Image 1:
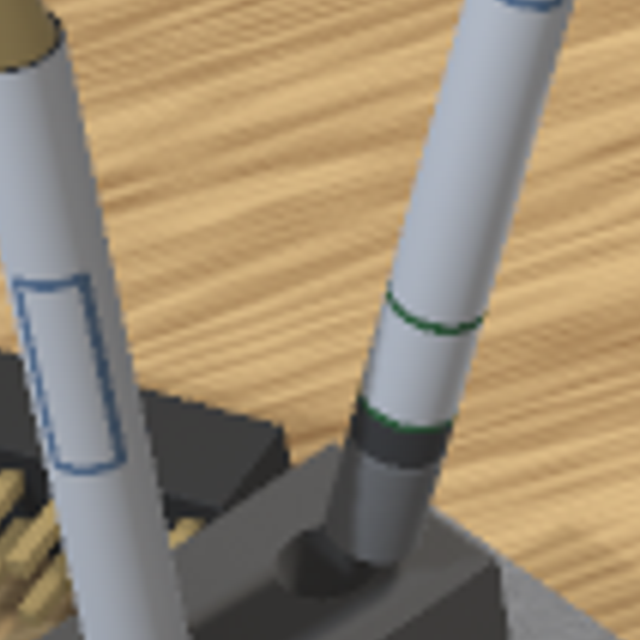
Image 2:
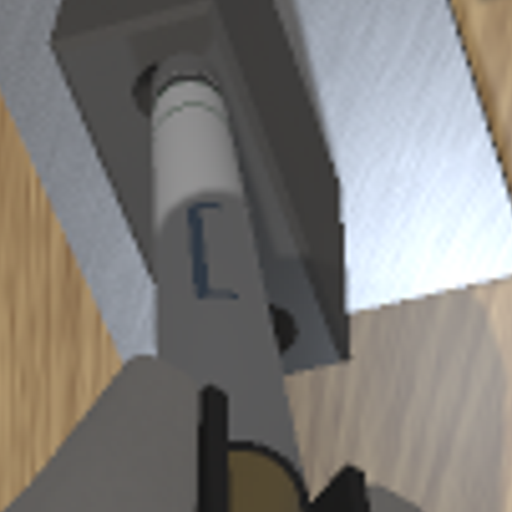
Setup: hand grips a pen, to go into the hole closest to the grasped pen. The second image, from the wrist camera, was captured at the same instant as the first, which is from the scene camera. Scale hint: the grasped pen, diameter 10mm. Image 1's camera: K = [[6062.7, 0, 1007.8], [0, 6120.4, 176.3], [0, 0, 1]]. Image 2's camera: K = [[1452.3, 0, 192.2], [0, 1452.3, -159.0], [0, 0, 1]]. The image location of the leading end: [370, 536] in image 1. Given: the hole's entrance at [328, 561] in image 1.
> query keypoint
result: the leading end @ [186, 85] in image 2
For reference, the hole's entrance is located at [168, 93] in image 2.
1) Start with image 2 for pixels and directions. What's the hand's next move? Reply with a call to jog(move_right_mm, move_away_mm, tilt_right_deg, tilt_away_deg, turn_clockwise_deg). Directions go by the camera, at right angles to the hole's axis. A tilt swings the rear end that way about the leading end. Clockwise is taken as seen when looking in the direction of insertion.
jog(-2.5, 4.3, -3, 19, 0)
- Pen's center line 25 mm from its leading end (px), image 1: [423, 346]
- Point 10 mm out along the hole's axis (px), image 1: [314, 488]
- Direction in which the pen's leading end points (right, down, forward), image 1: [-0.27, 0.77, 0.57]
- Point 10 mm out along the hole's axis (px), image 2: [163, 130]
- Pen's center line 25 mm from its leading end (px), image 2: [191, 130]
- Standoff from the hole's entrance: 4.0 mm
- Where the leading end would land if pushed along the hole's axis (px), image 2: [187, 70]
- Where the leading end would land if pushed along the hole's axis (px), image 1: [375, 565]

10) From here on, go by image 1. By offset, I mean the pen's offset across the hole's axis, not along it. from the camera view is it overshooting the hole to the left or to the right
to the right

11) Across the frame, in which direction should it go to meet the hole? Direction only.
left
